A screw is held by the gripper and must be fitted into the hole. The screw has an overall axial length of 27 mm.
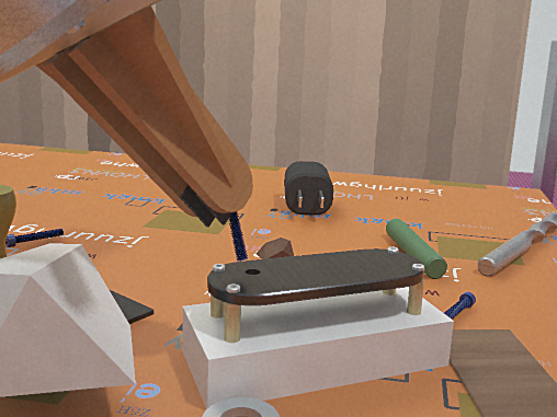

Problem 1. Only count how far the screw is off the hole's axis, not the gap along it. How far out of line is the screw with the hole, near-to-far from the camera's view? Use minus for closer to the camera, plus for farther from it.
-1 mm

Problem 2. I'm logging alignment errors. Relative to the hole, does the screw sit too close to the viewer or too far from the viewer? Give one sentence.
It sits too close to the viewer.

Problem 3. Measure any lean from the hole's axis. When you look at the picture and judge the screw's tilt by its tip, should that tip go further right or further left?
The tip should go further left.

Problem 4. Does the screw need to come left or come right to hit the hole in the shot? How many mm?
Right, 3 mm

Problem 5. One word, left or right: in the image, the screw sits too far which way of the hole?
left

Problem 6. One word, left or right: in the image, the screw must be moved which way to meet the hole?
right

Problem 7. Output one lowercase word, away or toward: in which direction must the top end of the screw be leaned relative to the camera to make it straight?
toward
